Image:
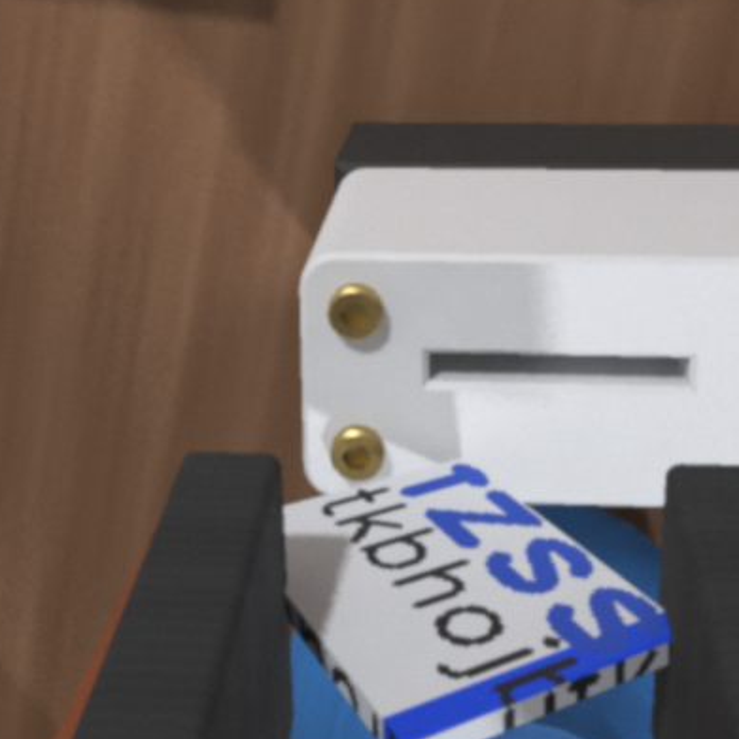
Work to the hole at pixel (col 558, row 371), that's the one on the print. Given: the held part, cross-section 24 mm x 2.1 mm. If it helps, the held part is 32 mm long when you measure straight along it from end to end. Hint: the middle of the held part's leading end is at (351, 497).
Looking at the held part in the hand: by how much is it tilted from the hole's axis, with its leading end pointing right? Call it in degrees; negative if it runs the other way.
-31.9
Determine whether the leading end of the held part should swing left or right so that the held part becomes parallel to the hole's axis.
right
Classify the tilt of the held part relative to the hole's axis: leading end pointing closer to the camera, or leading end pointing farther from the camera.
farther
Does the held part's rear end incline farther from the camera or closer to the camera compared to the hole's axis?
closer
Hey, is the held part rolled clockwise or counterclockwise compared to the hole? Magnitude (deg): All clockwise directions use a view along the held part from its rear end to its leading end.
0.0°
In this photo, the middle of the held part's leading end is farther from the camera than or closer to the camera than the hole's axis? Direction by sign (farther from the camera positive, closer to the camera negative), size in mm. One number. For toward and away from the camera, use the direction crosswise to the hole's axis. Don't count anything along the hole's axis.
10.3
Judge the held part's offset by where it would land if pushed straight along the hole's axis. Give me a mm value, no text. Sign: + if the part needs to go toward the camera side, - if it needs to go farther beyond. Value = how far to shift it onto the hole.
10.3
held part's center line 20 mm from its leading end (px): (465, 608)
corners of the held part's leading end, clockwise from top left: (228, 519), (462, 456), (462, 476), (229, 542)
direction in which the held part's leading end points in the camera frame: [-0.47, -0.10, 0.88]
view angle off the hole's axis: 24.4°
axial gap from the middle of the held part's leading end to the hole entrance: 6.4 mm
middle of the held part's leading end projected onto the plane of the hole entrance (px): (358, 462)
